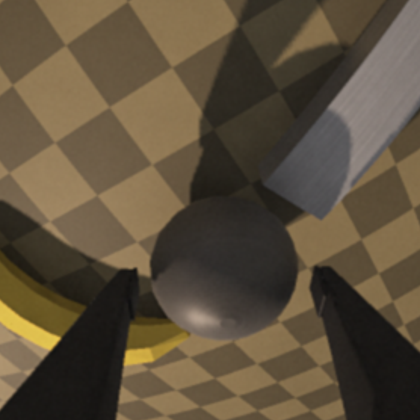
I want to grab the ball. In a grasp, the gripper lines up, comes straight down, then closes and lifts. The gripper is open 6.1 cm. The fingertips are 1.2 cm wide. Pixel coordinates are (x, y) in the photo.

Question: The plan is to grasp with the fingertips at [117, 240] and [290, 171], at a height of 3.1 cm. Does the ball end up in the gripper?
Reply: No
